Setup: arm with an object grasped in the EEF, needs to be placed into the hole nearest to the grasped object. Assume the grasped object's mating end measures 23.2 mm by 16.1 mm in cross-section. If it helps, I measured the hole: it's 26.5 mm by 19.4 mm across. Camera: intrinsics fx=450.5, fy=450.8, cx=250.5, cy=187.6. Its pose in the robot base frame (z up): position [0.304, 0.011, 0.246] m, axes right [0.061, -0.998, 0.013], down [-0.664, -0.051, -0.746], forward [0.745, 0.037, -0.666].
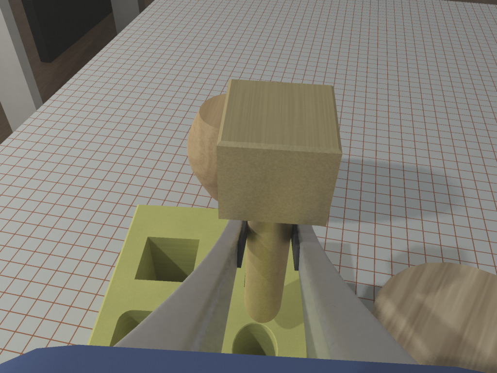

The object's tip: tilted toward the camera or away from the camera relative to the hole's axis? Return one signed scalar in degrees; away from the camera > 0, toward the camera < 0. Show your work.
Tip at (262, 300)
50 mm back along its center line: (269, 224)
If it were straight, that would be at (267, 219)
The difference has a component of 4.2 px toward the camera
At about 2.01 px/mm, that's 4.2 / 2.01 = 2.1 mm
Its tail end leans asin(2.1 / 50) = 2° that way, so its tip points away from the camera
=> 2
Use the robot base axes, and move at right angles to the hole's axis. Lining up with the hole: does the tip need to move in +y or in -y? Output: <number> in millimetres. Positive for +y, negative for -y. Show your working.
Move right ≈ -2.5 mm, along [0.01, -1.00, 0.00]
Move away from the camera ≈ -13.7 mm, along [1.00, 0.01, 0.00]
y: -2.5 × -1.0 + -13.7 × 0.01 = 2.4 mm
=> 2.4
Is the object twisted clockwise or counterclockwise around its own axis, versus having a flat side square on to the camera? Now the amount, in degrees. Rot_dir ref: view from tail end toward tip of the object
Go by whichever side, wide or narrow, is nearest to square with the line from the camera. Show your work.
Across its tip, its midline runs from (247, 299) to (278, 301)
Square to the camera, that would run from (247, 298) to (278, 301)
So it's rolled about 2° counterclockwise
=> Counterclockwise, 2°
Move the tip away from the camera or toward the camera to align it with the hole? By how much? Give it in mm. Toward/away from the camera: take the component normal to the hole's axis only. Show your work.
Tip at (262, 300), hole at (254, 349)
Gap along the axis ≈ 17.6 mm
Pushed straight in, it lands at (261, 322)
Its miss has a component of 27.8 px away from the camera
Scale that way ≈ 2.02 px/mm
Offset = 27.8 / 2.02 = 13.8 mm
=> Toward, 13.8 mm
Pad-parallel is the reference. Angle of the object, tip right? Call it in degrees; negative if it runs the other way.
-2
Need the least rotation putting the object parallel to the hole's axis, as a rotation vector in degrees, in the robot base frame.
[-1, 2, 0]
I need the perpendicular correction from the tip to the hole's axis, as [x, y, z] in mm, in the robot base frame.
[-13.7, 2.4, 0.0]
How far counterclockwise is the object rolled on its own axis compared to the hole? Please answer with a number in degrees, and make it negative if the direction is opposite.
0
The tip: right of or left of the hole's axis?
Right
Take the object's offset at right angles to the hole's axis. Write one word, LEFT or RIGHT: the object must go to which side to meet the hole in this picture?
LEFT
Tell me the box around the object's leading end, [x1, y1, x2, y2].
[247, 280, 278, 321]
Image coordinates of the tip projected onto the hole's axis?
(255, 328)
